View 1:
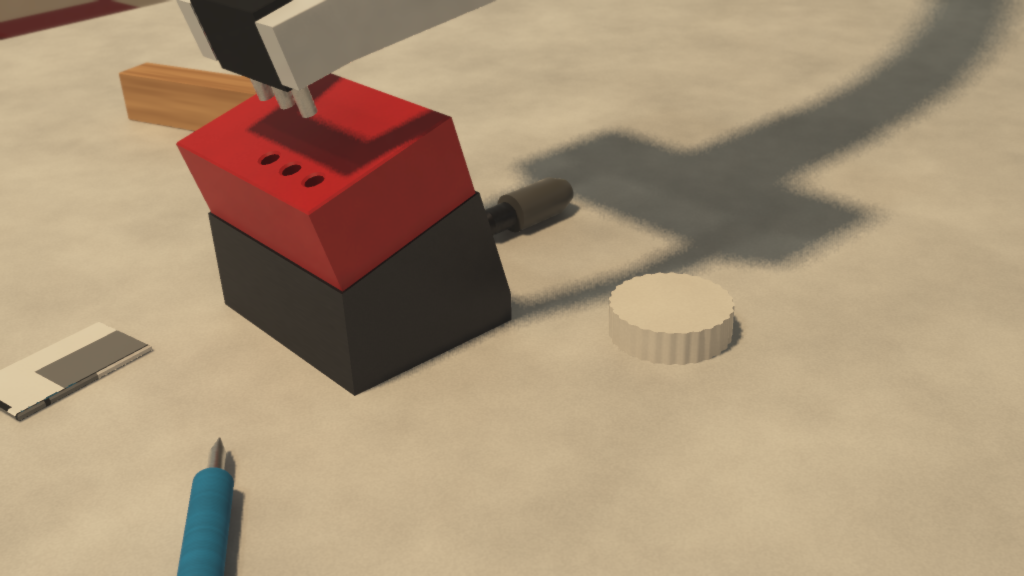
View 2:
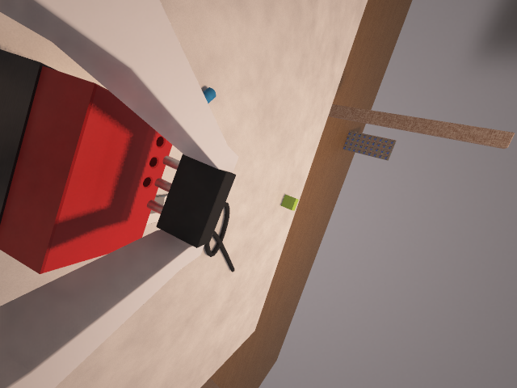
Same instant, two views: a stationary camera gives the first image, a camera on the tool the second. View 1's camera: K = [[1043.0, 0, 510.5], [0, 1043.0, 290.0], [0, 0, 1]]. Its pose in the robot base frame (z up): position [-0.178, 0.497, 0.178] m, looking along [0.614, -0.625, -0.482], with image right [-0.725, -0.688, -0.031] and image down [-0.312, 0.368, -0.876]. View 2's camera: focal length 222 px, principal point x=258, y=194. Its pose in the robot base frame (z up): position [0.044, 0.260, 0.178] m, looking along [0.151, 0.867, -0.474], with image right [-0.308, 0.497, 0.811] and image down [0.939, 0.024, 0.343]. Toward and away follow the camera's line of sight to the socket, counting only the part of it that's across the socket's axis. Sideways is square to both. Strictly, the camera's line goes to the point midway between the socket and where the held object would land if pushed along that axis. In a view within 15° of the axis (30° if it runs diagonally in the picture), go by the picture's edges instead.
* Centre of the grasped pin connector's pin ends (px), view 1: x=287, y=104
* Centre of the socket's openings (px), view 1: x=290, y=168
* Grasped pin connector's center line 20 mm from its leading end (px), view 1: x=260, y=42
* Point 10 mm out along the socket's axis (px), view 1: x=277, y=139
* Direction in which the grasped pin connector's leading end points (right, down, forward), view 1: [0.25, 0.76, 0.60]
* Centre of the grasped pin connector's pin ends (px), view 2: x=158, y=182
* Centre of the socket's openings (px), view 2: x=154, y=162
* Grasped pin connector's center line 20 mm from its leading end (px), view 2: x=191, y=197
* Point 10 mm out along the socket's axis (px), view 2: x=169, y=168
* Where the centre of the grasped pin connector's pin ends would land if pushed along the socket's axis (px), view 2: x=136, y=173
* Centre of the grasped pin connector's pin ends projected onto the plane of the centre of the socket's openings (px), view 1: x=304, y=144

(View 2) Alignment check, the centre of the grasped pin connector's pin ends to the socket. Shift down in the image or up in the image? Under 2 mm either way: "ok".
Up

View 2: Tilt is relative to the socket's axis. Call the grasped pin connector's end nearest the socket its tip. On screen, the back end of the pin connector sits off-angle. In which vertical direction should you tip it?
Up

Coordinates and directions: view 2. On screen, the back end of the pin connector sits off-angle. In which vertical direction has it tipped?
Down

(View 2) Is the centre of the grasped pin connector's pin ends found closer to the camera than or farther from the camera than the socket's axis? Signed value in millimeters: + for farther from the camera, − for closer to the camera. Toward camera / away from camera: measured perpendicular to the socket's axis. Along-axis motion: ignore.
-9

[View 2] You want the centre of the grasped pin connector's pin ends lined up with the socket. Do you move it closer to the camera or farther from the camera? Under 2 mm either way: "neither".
Farther

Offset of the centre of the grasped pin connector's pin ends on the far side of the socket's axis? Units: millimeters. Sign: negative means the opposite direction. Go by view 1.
11

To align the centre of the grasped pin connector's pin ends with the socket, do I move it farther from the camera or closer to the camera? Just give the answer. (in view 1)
Closer
